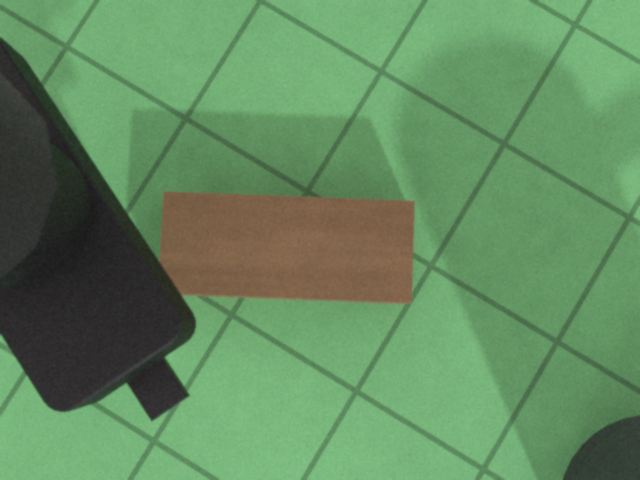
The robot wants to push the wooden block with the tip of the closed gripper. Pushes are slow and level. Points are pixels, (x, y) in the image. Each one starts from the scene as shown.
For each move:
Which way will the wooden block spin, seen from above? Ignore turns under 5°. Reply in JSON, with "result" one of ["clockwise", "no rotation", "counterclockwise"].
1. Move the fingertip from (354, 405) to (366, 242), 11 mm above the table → {"result": "counterclockwise"}
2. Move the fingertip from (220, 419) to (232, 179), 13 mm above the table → {"result": "clockwise"}
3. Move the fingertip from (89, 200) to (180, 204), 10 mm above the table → {"result": "no rotation"}
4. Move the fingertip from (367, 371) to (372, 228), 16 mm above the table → {"result": "counterclockwise"}
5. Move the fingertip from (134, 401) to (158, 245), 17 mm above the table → {"result": "clockwise"}
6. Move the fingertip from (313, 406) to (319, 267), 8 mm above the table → {"result": "counterclockwise"}
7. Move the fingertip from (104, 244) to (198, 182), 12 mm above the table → {"result": "clockwise"}
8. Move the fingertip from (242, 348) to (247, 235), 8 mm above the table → {"result": "clockwise"}
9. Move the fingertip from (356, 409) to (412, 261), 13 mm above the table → {"result": "counterclockwise"}
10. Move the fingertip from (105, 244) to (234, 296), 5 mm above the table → {"result": "counterclockwise"}
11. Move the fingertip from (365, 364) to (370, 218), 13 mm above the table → {"result": "counterclockwise"}
